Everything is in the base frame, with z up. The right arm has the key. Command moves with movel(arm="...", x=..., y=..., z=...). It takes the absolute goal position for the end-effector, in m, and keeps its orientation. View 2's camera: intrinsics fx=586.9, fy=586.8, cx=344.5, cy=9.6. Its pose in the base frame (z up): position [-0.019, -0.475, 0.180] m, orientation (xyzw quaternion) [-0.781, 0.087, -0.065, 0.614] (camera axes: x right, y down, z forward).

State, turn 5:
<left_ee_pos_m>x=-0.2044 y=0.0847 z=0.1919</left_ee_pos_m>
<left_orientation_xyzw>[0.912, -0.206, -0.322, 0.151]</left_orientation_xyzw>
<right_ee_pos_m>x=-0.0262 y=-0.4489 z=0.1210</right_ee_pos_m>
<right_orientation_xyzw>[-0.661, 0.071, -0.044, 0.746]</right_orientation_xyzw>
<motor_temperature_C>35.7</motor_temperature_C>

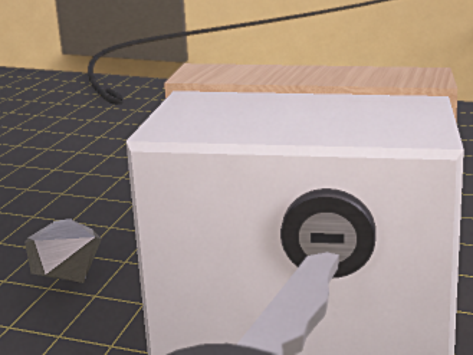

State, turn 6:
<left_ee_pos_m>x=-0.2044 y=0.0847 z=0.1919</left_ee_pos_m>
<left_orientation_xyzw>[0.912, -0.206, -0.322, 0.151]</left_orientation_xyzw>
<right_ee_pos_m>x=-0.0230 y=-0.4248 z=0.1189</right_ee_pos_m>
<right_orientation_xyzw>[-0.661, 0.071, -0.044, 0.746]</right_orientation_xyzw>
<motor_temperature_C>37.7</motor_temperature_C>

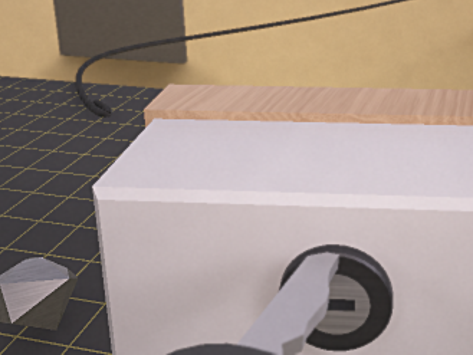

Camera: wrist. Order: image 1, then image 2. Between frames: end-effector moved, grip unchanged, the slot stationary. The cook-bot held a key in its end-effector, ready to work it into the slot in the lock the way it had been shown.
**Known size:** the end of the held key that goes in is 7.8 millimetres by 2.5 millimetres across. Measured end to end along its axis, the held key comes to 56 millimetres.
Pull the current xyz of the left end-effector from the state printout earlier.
x=-0.2044 y=0.0847 z=0.1919

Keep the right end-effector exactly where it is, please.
movel(arm="right", x=-0.0230, y=-0.4248, z=0.1189)

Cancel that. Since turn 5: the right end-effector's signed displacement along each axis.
x=0.0032 y=0.0241 z=-0.0021

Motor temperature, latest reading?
37.7 C
